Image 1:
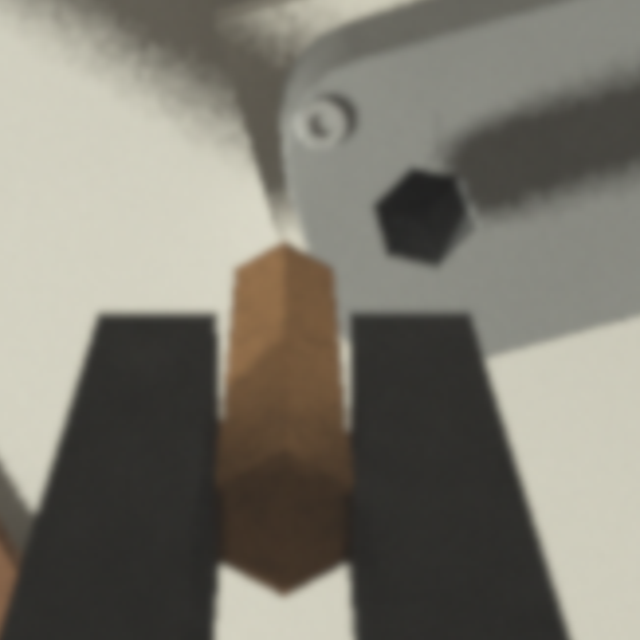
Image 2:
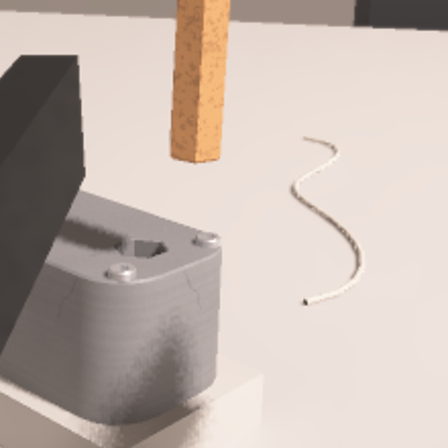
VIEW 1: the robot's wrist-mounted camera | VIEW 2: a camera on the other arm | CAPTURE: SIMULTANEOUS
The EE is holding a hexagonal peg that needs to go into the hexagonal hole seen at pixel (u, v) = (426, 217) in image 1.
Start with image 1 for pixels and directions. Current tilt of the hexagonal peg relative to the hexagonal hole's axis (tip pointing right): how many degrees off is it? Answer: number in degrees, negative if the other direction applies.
+1

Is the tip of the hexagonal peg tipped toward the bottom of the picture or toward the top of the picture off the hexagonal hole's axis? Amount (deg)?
up, 1°

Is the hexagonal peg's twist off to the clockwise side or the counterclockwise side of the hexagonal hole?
clockwise

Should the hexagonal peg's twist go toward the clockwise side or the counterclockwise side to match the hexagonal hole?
counterclockwise

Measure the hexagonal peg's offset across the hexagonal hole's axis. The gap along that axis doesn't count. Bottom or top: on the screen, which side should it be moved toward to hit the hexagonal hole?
top

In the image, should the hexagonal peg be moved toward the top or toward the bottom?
Top
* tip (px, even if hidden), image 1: (284, 293)
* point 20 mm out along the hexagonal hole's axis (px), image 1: (442, 261)
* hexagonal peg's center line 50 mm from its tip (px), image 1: (284, 465)
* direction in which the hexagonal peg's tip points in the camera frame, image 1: [0.00, -0.29, 0.96]
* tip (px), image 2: (194, 156)
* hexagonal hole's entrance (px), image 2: (141, 247)
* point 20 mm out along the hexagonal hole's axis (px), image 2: (143, 157)
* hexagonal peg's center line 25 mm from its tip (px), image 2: (201, 31)
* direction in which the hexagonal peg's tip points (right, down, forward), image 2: [-0.07, 0.98, 0.20]
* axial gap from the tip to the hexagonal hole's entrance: 24.0 mm
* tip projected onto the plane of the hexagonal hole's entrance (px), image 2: (189, 271)
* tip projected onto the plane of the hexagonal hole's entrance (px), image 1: (280, 238)
